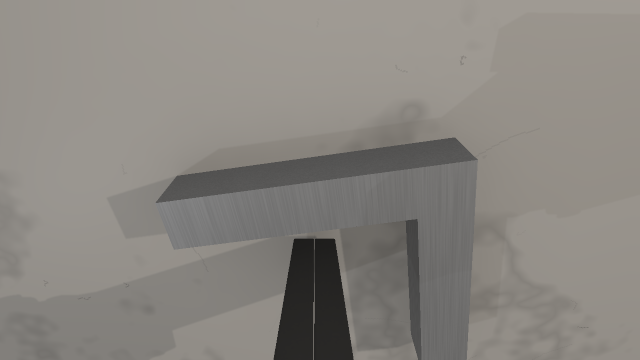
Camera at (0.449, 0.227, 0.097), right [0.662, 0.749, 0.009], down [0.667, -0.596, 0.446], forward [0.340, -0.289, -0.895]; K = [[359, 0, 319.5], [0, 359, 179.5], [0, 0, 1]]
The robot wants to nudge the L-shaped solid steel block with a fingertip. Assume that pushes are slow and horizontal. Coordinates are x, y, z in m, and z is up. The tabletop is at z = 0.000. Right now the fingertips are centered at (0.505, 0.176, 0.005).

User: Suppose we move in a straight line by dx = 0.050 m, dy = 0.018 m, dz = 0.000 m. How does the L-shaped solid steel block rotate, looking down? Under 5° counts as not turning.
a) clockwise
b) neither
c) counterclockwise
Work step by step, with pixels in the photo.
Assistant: The push goes from (314, 263) to (445, 318).
In the photo, it goes mostly right.
The center of mass is at (373, 235). Projected to the push's height, it's at (371, 229).
The push's line passes below the center of mass.
Pushing right, below the center of mass, turns it counterclockwise.
Answer: c
